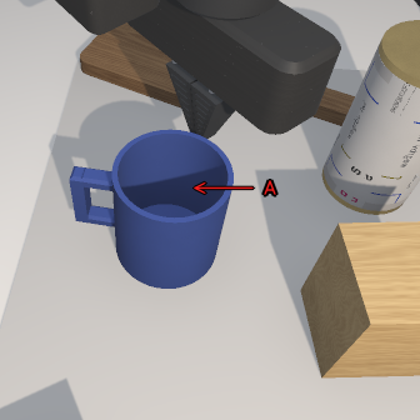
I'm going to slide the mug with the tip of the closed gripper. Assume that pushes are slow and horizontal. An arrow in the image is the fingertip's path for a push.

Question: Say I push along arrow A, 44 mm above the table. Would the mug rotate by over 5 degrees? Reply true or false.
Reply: true
